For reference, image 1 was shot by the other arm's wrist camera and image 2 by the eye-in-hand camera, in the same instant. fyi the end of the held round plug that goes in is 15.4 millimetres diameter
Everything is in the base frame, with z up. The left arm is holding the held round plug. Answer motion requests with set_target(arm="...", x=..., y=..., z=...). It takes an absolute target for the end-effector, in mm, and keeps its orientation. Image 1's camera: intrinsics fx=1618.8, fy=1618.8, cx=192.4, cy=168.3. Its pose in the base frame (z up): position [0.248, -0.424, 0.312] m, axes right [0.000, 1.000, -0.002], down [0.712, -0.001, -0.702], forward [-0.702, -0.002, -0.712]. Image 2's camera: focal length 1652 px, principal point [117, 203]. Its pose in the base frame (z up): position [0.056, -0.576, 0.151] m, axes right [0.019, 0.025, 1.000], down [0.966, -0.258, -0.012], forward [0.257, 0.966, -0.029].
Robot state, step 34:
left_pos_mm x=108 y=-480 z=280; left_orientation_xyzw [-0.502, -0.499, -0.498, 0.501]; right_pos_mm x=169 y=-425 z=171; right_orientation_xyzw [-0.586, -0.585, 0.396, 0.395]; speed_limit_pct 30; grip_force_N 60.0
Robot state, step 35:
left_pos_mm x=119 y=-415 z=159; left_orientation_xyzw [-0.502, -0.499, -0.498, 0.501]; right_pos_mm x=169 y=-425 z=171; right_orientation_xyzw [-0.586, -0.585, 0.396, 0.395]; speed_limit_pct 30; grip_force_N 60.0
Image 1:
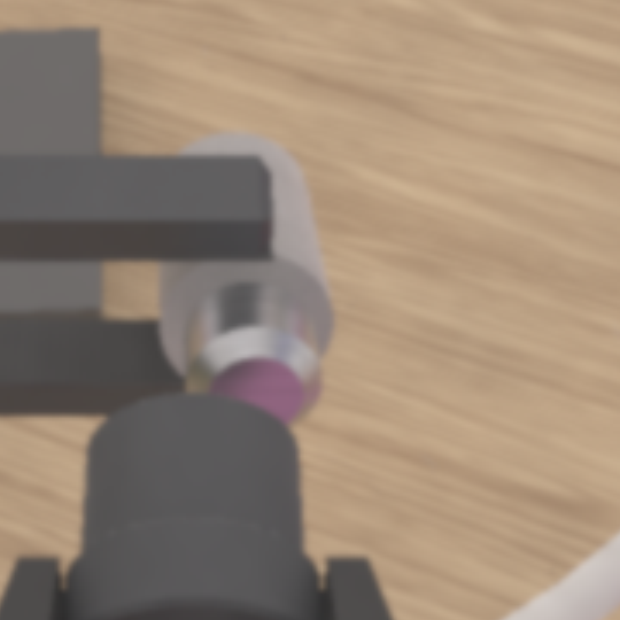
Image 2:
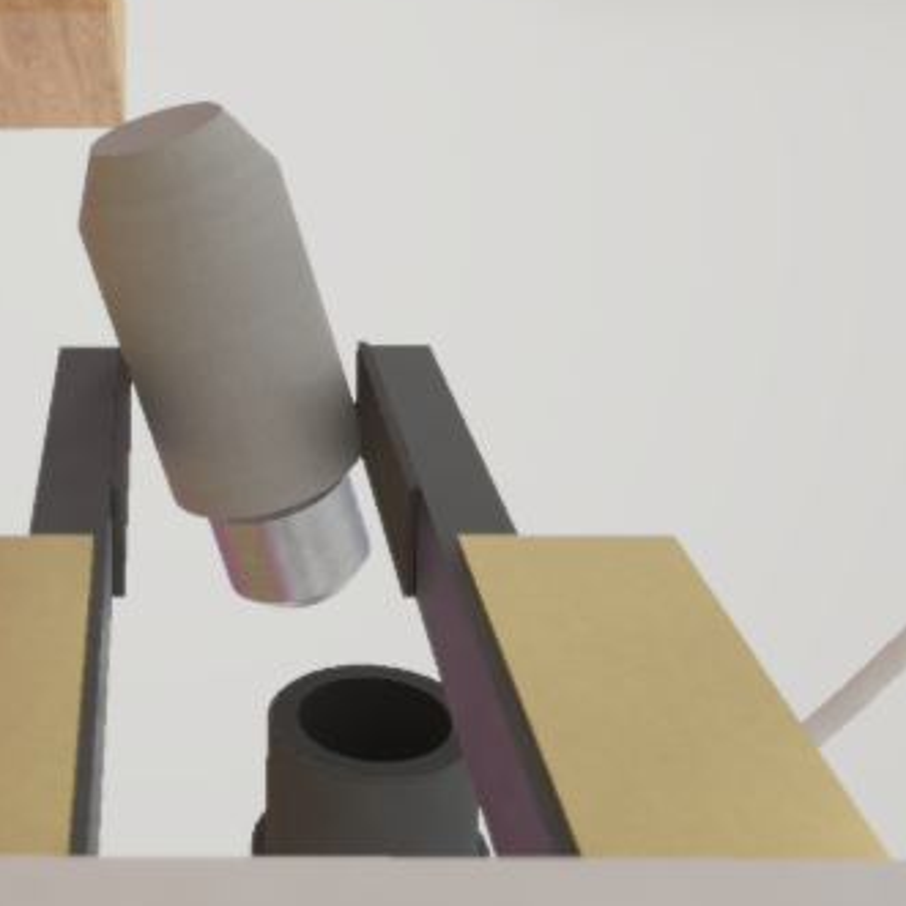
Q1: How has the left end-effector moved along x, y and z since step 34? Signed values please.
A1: x=11 y=65 z=-121
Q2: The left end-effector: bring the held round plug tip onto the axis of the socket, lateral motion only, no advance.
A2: set_target(arm="left", x=119, y=-422, z=166)
